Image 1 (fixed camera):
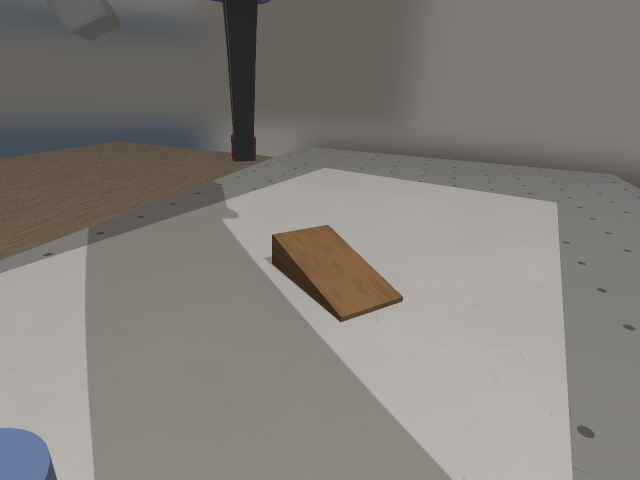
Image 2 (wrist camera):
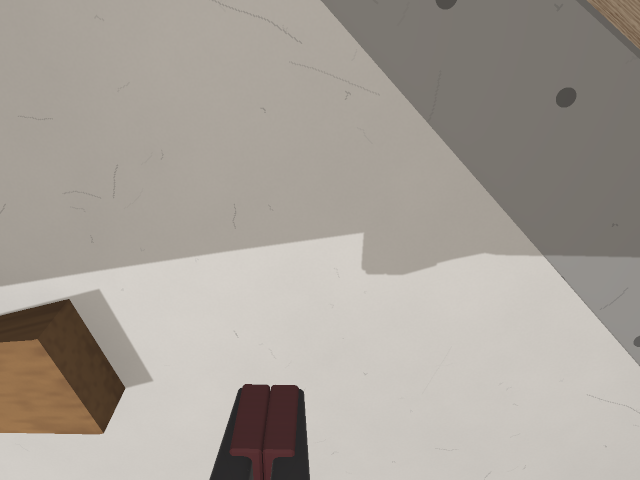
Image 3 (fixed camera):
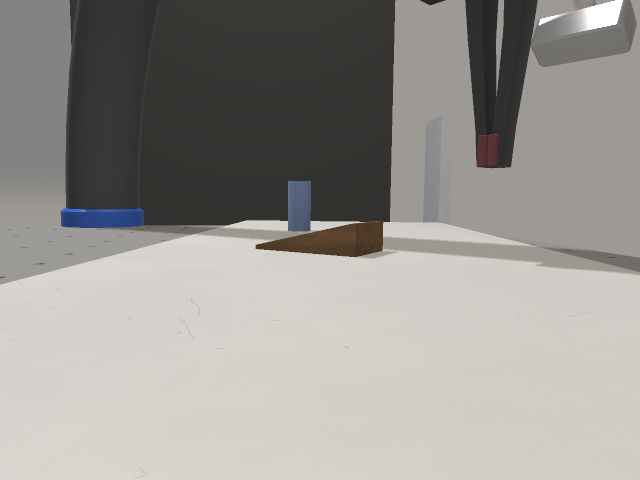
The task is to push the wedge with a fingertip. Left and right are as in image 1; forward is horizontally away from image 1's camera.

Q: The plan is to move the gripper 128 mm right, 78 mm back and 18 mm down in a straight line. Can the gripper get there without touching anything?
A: Yes.
